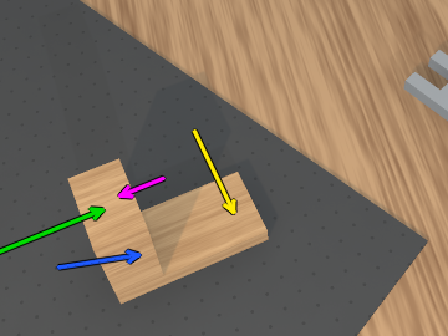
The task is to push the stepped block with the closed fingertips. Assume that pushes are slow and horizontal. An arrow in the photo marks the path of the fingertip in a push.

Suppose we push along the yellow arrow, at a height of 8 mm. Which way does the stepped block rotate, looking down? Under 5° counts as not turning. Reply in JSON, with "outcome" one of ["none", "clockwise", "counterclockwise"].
{"outcome": "clockwise"}

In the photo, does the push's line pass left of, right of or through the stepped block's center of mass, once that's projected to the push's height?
Right of it

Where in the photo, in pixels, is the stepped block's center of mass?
(144, 232)
